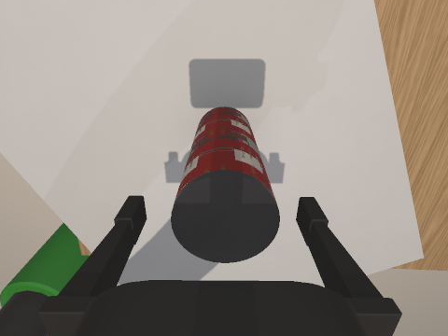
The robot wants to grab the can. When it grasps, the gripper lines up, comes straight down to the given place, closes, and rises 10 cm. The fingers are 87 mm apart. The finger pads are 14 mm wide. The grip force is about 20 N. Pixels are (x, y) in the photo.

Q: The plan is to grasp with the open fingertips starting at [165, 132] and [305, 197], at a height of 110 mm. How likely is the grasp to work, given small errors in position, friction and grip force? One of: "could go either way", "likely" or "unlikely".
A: could go either way
